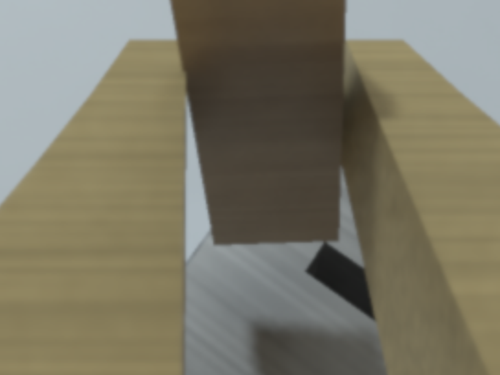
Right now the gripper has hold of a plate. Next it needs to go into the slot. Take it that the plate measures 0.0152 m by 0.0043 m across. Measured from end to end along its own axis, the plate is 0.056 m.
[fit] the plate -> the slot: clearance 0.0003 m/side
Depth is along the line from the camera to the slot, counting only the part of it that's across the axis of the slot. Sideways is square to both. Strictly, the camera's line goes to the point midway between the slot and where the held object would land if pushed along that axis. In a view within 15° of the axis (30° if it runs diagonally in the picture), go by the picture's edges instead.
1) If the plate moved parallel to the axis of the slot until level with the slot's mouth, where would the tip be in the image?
x=269, y=259
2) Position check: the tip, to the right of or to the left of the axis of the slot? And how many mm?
13.1 mm left
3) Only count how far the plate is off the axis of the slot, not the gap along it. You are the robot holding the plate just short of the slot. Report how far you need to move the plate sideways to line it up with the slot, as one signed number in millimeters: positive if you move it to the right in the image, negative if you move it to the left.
+13.1 mm
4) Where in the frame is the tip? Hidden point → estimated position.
x=275, y=226
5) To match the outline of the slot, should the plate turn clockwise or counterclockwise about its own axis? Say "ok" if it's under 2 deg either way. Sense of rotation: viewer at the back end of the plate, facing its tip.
clockwise
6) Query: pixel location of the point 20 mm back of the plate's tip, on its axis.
x=269, y=149
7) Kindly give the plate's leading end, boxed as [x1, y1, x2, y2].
[213, 208, 339, 246]
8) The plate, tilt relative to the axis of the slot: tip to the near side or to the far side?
near side
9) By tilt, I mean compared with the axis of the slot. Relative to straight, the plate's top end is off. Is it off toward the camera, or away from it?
away
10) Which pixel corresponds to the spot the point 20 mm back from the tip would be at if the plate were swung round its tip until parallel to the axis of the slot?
x=286, y=161
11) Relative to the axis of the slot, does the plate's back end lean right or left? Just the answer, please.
left
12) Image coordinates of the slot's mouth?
x=366, y=292
